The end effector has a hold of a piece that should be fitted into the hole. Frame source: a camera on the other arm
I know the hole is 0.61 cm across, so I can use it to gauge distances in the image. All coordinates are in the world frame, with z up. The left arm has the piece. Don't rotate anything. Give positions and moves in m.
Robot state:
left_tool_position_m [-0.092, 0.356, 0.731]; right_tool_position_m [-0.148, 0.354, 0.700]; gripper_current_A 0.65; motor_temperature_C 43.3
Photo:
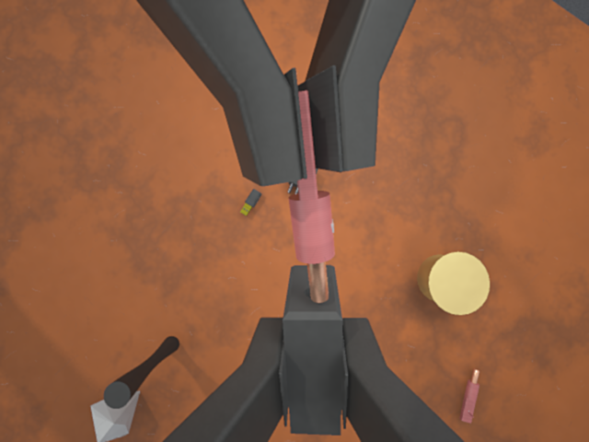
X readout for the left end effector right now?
-0.092
